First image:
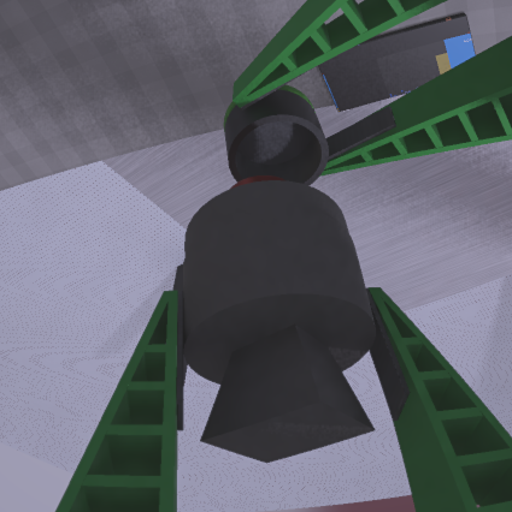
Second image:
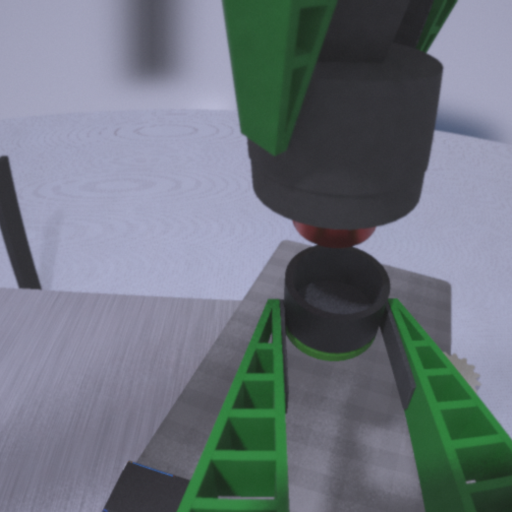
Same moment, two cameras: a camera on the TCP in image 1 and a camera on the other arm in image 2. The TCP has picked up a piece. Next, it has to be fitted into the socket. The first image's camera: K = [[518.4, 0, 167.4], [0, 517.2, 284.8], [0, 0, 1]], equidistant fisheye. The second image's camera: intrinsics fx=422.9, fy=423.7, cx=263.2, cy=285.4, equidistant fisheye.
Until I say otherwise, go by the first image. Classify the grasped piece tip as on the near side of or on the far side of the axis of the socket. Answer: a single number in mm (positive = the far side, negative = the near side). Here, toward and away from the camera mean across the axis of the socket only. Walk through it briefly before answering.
The first image: tip at (260, 204), socket at (278, 158)
The second image: tip at (334, 222), socket at (338, 278)
Let g be the gap along the axis, d the offset away from the first image's camera, and s the offset to the right in the first image
s ≈ -9.3 mm
In the first image it looks 13.7 mm out along the axis: 0.61 g + 0.79 d + 0.03 s = 13.7
In the second image it looks -4.3 mm across the axis (right is positive): -0.97 d - 0.24 s = -4.3
Solving: g = 14.2 mm, d = 6.7 mm
So: +6.7
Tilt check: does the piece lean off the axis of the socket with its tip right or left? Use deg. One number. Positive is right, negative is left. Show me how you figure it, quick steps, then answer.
Tip at (260, 204)
50 mm back along its center line: (278, 332)
If it were straight, that would be at (279, 326)
The difference has a component of 2.5 px left
At about 3.63 px/mm, that's 2.5 / 3.63 = 0.7 mm
Its tail end leans asin(0.7 / 50) = 1° that way, so its tip points right
So: +1
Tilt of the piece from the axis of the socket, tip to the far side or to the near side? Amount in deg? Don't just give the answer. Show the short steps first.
If it were straight, the piece would be seen about 42° from end-on
It's seen about 45° from end-on
Its tail end leans 45 - 42 = 3° to the far side, so its tip points to the near side
So: 3 degrees to the near side
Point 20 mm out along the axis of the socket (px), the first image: (287, 195)
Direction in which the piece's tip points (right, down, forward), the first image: [0.01, -0.81, 0.59]
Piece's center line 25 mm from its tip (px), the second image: (338, 153)
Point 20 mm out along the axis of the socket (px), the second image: (346, 231)
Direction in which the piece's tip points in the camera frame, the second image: [0.05, 0.72, 0.70]
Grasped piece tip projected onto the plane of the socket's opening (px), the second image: (329, 255)
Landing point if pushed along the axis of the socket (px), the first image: (256, 177)
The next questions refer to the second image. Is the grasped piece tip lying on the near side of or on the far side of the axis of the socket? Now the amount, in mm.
10.7 mm to the far side
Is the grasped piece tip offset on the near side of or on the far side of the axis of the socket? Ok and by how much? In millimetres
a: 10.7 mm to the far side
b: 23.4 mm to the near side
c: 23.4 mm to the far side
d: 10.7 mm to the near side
a
